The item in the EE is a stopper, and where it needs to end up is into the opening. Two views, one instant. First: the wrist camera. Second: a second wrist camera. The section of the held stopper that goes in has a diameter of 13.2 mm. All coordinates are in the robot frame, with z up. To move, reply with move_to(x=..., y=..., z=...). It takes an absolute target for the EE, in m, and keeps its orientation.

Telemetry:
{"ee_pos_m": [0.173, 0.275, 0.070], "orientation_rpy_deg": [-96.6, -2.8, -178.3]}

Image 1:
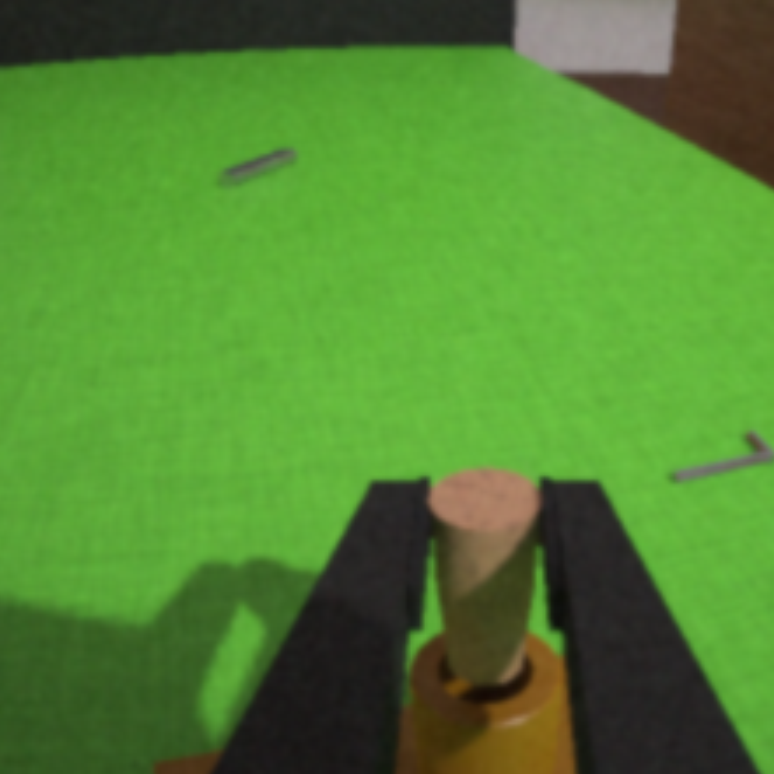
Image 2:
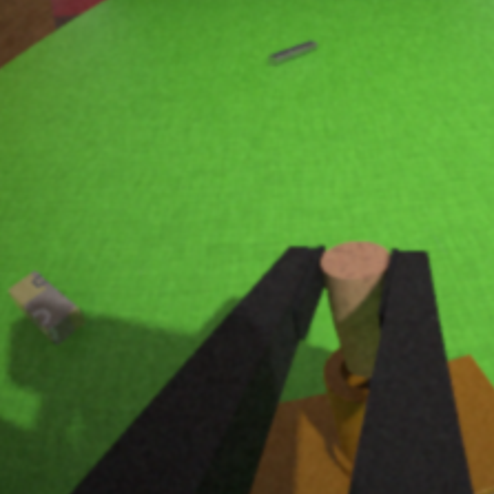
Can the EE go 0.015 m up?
move_to(x=0.173, y=0.275, z=0.085)
